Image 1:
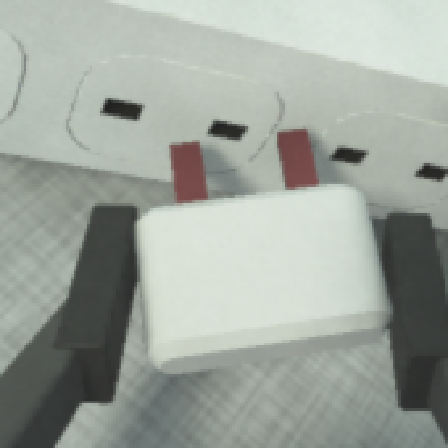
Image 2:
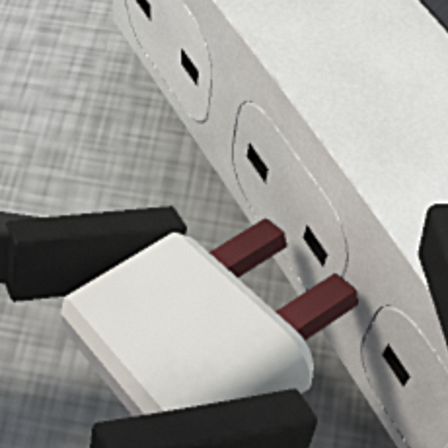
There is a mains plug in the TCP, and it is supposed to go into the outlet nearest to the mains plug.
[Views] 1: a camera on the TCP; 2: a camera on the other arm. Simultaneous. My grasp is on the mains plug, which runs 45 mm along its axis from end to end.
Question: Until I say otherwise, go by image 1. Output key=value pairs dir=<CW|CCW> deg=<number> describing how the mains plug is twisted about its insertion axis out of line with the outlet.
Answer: dir=CCW deg=23
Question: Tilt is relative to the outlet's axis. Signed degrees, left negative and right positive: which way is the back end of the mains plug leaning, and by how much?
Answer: +5°
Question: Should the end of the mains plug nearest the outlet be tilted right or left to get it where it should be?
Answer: right
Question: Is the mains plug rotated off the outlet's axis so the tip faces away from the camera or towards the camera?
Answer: towards
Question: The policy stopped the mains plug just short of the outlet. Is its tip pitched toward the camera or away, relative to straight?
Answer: Its tip is pitched toward the camera.
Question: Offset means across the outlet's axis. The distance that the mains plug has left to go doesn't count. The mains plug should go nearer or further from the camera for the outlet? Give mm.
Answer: Nearer, 4.4 mm.
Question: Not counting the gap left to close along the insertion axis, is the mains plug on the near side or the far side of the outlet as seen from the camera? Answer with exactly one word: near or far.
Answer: far
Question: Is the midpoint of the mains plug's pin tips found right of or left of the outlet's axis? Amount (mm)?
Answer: right, 12.4 mm
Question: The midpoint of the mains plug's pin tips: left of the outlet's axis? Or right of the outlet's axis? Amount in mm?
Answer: right, 12.4 mm
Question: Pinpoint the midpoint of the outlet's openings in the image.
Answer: (176, 120)
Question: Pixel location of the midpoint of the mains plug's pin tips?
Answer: (238, 140)
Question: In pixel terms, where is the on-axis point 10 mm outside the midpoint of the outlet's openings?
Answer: (177, 160)
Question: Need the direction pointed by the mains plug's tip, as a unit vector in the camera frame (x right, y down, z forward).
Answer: [-0.17, -0.86, 0.48]
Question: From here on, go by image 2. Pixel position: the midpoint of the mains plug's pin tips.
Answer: (311, 258)
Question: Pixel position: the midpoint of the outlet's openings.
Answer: (285, 203)
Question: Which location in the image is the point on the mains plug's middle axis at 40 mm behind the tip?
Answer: (137, 369)
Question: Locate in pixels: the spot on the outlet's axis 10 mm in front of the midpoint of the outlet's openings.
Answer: (242, 222)
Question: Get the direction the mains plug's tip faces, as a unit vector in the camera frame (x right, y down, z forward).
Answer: [0.83, -0.50, 0.25]
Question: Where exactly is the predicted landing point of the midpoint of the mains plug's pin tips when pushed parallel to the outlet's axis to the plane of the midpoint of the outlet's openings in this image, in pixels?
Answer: (321, 253)
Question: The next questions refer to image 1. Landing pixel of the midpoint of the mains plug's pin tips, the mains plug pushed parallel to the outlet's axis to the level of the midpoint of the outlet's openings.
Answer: (238, 131)
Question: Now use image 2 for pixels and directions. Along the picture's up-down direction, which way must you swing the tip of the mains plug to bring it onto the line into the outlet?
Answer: Downward
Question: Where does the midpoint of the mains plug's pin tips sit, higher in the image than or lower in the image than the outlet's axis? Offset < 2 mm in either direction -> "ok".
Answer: lower
